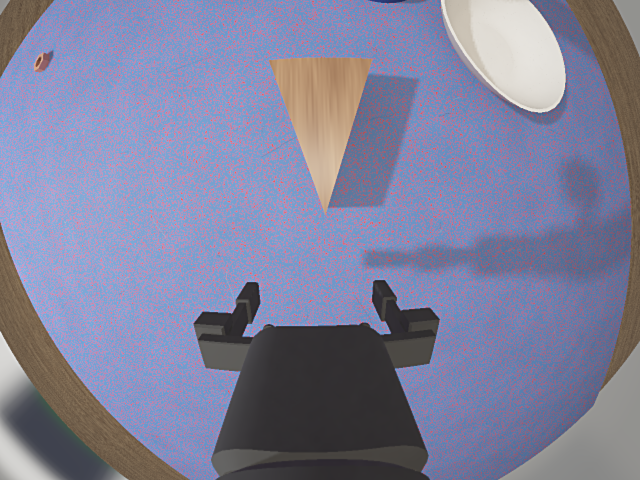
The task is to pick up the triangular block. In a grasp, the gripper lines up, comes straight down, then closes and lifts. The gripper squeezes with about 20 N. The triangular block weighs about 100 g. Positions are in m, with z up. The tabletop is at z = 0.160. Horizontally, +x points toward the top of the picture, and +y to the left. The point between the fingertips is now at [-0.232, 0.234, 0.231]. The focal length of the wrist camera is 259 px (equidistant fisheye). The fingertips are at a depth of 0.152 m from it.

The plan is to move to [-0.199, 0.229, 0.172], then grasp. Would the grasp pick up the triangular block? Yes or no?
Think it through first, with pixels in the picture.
Open fingertips: [278, 222] and [364, 221]
Their height above the table: 0.012 m
Way in: clear.
Between the pads: nothing. They close 0.004 m to the side of it.
Answer: No

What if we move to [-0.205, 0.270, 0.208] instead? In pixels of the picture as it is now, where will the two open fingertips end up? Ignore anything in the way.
[213, 242] and [313, 240]

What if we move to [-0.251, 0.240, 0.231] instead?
[253, 320] and [360, 319]

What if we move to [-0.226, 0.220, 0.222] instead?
[284, 279] and [391, 276]

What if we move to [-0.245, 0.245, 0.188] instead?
[257, 285] and [345, 284]
